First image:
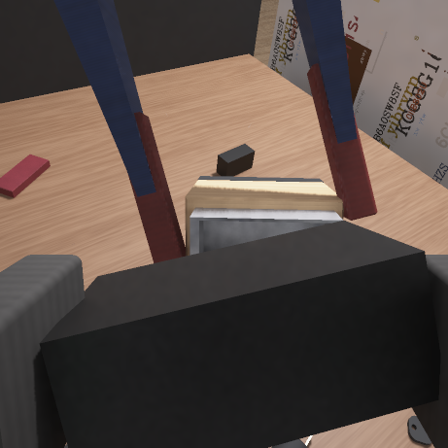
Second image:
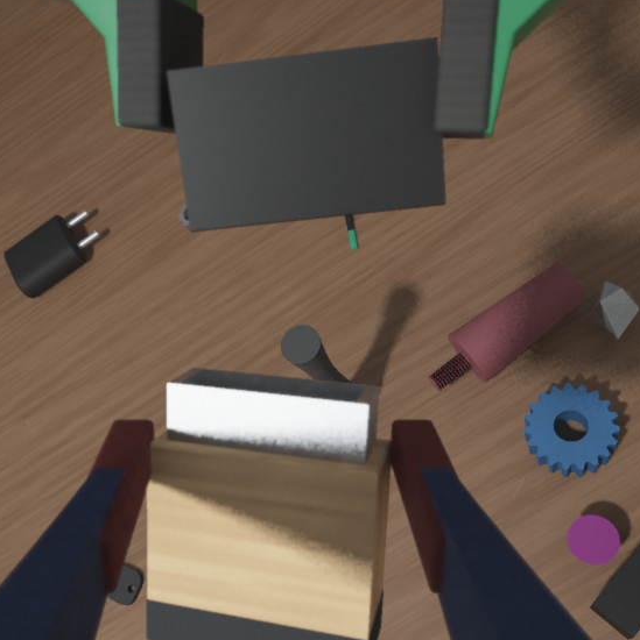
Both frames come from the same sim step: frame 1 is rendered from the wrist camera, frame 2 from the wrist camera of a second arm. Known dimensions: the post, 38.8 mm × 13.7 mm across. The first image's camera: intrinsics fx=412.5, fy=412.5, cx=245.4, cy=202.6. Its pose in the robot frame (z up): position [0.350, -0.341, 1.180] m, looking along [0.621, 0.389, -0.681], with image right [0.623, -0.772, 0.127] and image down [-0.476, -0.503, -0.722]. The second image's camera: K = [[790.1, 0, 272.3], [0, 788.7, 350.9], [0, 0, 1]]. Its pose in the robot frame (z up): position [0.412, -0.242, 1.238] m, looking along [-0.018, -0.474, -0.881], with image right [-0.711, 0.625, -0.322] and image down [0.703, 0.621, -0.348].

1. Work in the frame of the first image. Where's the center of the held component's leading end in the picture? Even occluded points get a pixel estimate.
(235, 297)

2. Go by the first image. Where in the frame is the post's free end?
(265, 244)

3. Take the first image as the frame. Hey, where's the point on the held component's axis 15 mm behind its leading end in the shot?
(245, 331)

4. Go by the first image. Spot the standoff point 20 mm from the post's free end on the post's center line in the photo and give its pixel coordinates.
(270, 273)

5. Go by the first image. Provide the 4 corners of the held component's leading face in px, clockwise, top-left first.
(97, 275), (343, 219), (360, 317), (123, 376)

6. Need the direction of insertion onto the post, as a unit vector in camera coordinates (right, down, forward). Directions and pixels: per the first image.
[0.00, -0.20, 0.98]

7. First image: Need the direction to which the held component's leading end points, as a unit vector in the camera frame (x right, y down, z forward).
[-0.12, -0.10, 0.99]

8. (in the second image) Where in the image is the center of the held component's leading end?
(316, 212)

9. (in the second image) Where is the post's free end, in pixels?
(274, 384)

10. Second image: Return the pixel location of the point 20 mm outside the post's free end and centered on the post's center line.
(277, 281)

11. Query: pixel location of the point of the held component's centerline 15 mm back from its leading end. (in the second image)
(308, 126)

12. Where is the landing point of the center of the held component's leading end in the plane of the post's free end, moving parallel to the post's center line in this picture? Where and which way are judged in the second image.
(309, 389)

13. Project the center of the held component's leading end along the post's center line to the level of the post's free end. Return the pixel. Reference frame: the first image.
(238, 242)

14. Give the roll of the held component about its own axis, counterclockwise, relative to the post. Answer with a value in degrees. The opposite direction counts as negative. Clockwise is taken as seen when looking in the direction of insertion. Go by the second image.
+12.4

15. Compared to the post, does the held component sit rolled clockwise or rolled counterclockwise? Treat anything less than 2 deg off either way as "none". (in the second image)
counterclockwise

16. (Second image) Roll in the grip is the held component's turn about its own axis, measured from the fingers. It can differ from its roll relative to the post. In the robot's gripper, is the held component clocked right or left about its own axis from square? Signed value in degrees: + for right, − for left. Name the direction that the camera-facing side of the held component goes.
+11.6

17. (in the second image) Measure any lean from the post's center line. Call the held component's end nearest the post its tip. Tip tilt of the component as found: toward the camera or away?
As found, the tip is tilted 4.3° away from the camera.

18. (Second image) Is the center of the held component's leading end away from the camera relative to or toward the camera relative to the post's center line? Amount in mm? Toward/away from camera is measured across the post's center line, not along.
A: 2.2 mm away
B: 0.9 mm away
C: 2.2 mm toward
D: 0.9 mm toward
C

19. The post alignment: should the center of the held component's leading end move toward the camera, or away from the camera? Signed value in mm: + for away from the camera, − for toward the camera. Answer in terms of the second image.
+2.2

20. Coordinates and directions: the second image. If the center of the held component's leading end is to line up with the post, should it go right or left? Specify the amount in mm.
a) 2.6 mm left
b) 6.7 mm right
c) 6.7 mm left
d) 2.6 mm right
c

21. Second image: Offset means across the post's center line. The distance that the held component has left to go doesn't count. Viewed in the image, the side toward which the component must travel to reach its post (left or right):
Left

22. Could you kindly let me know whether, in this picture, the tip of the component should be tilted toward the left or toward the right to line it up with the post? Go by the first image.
The tip should be tilted toward the right.

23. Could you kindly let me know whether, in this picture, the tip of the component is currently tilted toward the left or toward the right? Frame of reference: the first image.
The tip is tilted toward the left.
